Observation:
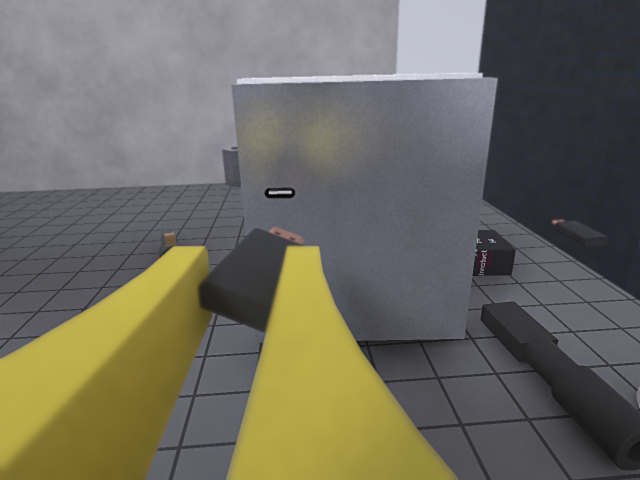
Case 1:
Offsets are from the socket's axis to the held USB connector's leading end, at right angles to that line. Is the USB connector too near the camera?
No
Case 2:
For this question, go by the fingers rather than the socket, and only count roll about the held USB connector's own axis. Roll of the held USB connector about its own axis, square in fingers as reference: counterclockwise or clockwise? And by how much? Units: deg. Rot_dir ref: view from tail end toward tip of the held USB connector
Clockwise, 18.0°
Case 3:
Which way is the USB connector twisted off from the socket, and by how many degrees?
Clockwise, 19.2°
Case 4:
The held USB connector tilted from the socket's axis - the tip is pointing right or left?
Right
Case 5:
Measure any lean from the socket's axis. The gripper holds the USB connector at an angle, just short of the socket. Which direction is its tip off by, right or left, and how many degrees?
Right, 10.4 degrees
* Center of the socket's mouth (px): (279, 193)
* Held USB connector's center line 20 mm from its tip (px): (261, 271)
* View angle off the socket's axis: 16.5°
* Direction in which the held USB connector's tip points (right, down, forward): [0.18, -0.36, 0.91]
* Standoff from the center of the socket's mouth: 25.2 mm
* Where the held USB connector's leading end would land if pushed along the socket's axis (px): (293, 204)
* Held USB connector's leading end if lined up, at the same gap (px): (270, 221)
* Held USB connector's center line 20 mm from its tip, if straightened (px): (279, 273)
